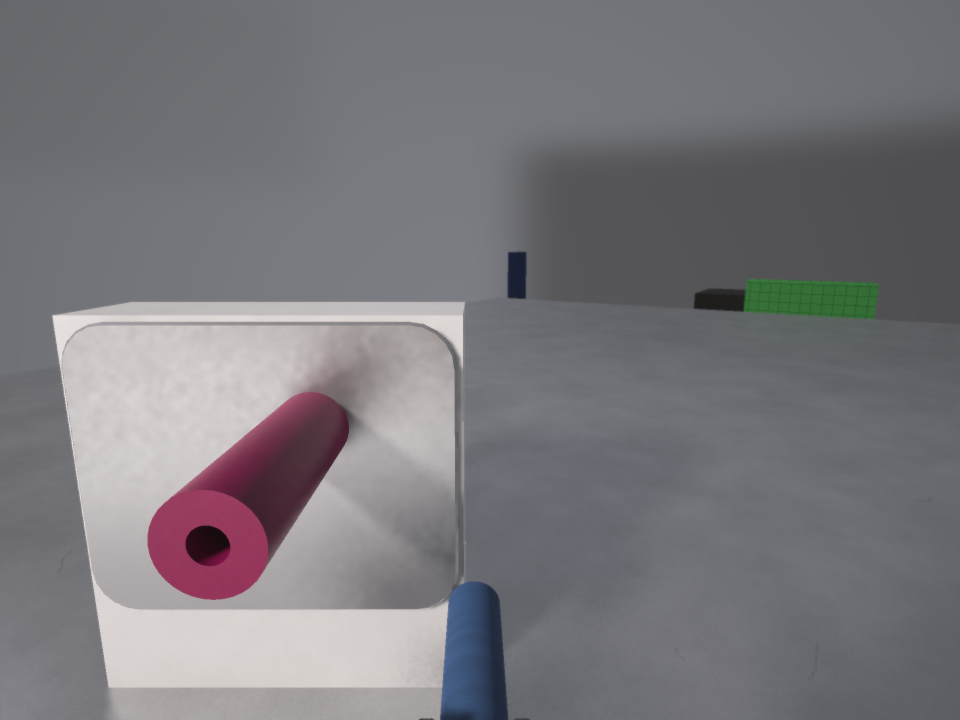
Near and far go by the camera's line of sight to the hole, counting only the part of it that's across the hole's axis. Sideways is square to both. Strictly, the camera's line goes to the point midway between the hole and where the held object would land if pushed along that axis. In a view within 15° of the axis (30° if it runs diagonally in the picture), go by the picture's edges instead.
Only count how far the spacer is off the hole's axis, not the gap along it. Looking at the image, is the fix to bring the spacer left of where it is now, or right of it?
The fix is to bring it left.
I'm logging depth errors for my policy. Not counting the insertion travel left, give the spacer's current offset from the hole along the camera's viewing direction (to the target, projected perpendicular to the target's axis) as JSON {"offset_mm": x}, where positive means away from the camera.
{"offset_mm": -18}
